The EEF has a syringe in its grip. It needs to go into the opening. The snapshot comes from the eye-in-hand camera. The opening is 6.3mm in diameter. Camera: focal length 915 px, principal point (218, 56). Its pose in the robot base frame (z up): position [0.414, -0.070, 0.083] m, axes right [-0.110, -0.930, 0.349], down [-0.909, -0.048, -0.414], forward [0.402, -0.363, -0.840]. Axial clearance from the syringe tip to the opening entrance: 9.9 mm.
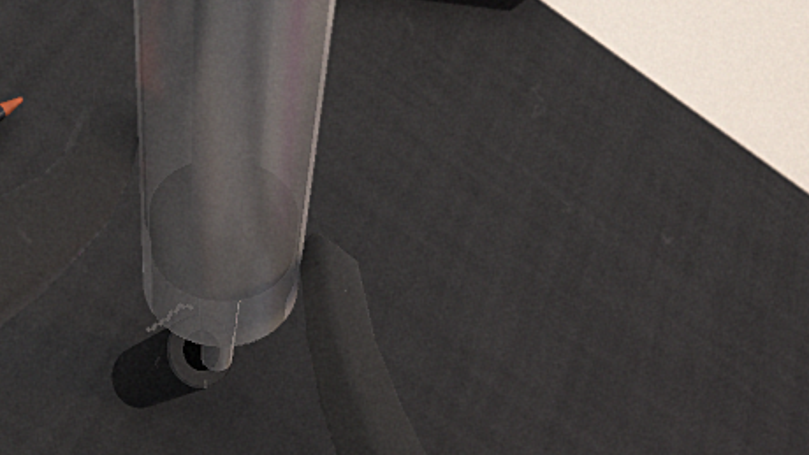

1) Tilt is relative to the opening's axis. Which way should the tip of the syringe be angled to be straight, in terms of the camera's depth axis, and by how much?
Toward the camera, 6°

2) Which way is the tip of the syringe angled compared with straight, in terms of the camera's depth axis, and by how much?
Away from the camera, 6°

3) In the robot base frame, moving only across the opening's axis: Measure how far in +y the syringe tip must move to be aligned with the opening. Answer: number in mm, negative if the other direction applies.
-1.3

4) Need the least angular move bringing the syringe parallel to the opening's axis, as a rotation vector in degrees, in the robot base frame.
[14, -28, 0]

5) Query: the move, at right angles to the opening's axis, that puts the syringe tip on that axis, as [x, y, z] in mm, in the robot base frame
[2.3, -1.3, 0.0]

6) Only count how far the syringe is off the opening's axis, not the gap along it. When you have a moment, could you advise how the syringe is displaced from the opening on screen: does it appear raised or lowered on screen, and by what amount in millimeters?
Lowered, 1.9 mm

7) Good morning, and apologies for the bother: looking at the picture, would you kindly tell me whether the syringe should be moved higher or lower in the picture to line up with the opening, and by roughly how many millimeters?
Higher, by 1.9 mm

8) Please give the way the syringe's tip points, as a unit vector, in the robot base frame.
[-0.47, -0.23, -0.85]

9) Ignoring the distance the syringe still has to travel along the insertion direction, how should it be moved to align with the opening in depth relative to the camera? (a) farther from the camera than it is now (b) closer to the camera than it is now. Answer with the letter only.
a

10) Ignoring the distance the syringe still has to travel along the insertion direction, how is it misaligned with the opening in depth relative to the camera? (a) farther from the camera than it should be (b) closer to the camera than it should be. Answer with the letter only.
b

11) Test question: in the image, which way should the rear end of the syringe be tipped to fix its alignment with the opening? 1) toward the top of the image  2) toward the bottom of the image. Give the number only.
2

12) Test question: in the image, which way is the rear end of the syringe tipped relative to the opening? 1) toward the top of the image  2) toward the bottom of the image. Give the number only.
1

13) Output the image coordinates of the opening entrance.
(201, 350)

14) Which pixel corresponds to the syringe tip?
(216, 357)

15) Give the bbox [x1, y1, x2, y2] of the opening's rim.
[183, 330, 219, 370]

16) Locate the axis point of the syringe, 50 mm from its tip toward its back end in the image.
(229, 103)

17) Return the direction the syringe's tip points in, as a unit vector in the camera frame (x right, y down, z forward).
[-0.03, 0.79, 0.61]

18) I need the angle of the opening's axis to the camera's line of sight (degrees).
21°

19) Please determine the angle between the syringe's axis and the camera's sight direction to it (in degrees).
34°

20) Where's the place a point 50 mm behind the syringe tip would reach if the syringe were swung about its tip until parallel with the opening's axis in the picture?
(385, 291)

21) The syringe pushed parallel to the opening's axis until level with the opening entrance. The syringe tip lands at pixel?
(195, 366)
